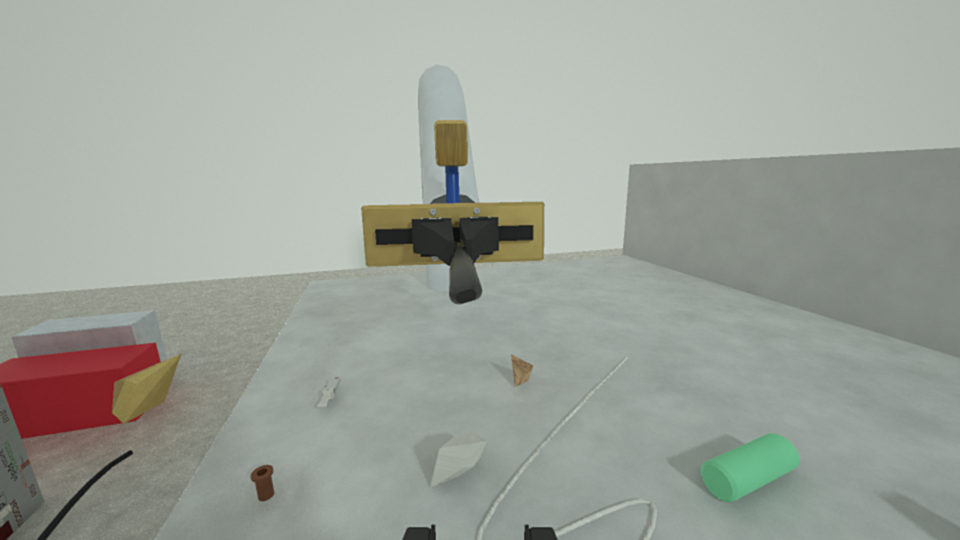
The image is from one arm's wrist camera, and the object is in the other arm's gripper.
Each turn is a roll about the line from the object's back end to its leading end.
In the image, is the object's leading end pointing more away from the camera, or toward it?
Toward

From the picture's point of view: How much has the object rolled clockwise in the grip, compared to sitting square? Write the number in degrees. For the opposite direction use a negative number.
-14.1
